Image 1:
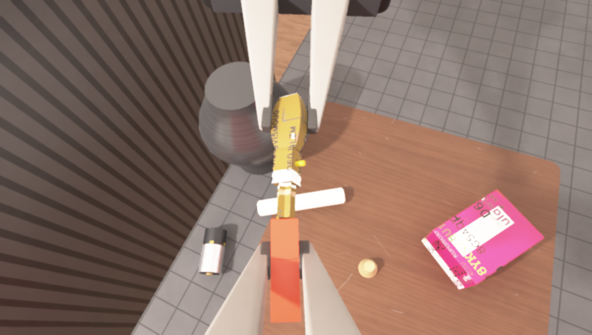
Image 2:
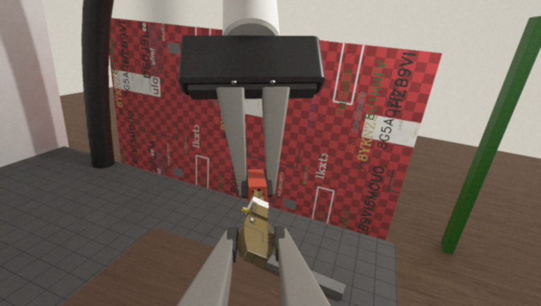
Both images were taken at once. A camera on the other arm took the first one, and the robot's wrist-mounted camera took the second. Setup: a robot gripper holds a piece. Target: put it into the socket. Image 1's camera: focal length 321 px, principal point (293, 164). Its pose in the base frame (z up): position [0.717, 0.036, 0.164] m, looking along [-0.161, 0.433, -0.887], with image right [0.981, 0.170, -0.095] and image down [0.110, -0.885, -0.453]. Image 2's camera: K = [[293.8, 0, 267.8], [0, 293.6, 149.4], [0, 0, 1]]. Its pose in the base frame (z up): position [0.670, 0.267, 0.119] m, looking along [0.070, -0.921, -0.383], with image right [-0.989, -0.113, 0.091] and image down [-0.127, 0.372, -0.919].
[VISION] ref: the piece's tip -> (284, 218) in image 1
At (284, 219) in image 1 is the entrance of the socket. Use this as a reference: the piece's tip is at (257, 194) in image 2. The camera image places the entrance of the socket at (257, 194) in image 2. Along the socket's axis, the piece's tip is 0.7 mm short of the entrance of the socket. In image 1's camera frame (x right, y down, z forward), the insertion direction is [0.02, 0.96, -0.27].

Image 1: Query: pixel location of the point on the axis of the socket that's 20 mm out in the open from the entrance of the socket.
(284, 181)

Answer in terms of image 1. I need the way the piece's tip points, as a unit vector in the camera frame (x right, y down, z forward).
[-0.04, 0.93, -0.36]

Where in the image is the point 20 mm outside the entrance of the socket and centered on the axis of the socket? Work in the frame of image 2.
(259, 205)

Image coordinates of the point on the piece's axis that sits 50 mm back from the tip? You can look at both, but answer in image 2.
(256, 233)

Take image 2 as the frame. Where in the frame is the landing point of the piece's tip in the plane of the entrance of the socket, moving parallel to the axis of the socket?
(257, 194)

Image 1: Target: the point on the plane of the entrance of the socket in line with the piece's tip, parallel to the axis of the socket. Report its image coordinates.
(284, 219)

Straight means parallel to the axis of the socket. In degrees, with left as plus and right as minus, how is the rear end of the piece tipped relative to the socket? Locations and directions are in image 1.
-4°

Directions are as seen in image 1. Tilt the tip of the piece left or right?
Right

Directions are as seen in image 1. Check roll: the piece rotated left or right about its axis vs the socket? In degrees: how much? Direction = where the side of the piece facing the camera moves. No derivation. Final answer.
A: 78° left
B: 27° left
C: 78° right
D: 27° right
B

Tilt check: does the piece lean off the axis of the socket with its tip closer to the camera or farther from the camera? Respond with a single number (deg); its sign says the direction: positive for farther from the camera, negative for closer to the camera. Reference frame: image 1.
-5

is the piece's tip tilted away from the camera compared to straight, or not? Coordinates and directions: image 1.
no

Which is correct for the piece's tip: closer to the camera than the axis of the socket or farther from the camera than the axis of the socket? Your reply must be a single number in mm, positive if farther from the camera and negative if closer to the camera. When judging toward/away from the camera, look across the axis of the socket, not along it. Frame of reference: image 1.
0.0

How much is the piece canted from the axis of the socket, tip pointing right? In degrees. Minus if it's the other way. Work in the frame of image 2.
4
